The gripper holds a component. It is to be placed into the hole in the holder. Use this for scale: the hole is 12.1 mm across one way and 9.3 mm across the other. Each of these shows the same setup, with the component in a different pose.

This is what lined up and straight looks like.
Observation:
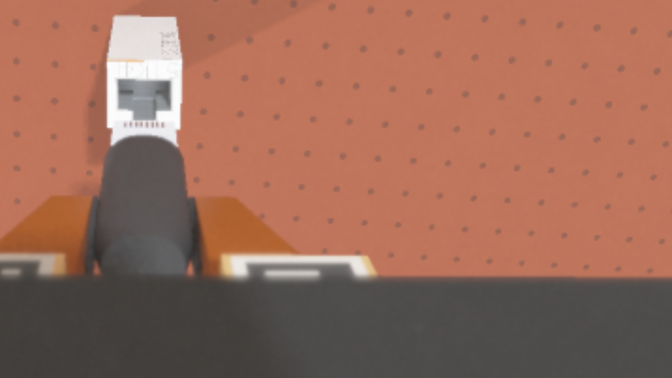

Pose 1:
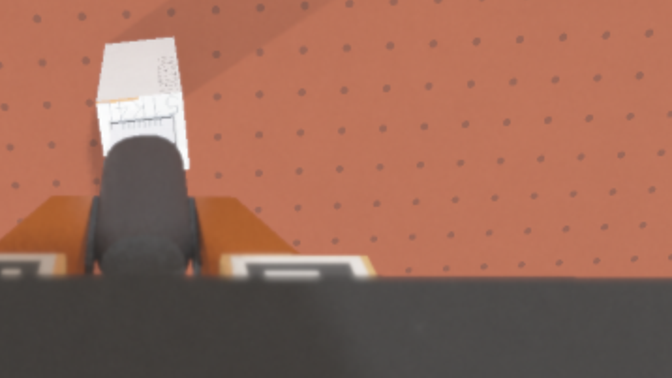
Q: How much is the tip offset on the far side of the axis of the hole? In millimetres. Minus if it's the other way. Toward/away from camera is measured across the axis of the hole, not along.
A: 0.0

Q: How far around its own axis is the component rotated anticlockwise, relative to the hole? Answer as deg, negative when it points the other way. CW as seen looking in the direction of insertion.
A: 0.0
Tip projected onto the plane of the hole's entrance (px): [144, 136]
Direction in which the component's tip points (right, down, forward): [-0.03, -0.46, 0.89]

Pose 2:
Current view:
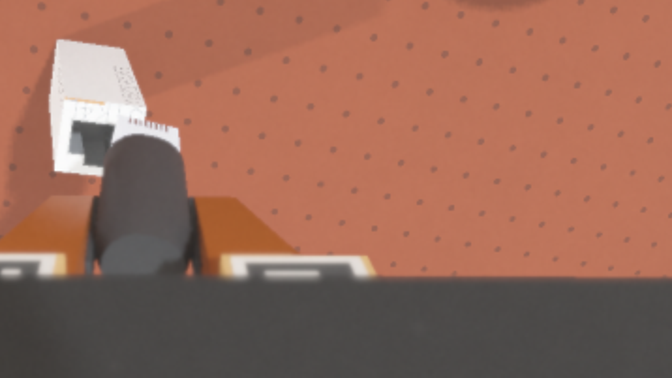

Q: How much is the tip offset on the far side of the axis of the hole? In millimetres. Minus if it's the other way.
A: -0.8

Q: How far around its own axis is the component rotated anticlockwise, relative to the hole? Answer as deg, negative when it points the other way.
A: -3.9
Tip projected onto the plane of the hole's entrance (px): [140, 125]
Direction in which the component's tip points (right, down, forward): [-0.03, -0.46, 0.89]

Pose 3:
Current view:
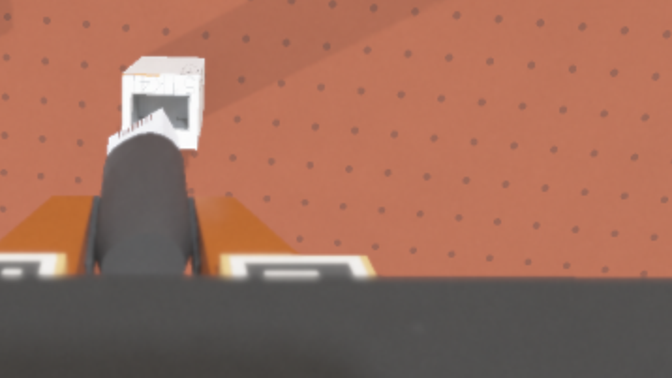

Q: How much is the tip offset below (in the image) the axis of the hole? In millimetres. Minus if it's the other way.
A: 2.2

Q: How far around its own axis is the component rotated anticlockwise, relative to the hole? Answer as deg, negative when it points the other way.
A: 30.8
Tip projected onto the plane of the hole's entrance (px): [152, 122]
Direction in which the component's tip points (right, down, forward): [-0.03, -0.46, 0.89]
